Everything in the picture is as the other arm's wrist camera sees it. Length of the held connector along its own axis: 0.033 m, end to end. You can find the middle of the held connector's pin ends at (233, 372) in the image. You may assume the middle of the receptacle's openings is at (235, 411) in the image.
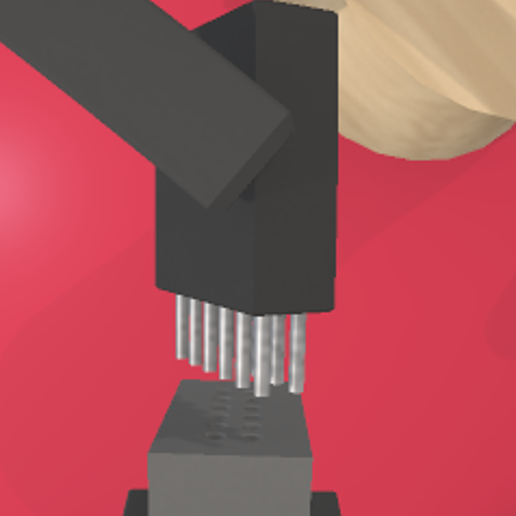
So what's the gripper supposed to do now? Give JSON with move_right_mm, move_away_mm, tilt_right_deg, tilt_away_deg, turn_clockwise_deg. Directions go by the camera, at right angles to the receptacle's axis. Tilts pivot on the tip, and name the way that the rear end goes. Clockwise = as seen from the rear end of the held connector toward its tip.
{"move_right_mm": 0.3, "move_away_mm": 5.9, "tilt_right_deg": 0, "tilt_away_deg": 0, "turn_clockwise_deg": 29}
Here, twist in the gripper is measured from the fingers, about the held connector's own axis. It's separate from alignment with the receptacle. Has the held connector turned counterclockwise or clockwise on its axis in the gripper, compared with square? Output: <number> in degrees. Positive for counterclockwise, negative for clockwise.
29.1
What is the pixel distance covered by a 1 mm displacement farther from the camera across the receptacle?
2.5
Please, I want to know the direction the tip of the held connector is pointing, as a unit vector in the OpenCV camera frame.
[-0.01, 0.98, 0.20]
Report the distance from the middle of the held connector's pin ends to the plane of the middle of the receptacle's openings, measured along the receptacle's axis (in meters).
0.006 m
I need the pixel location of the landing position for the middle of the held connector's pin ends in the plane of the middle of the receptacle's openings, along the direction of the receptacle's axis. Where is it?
(232, 427)
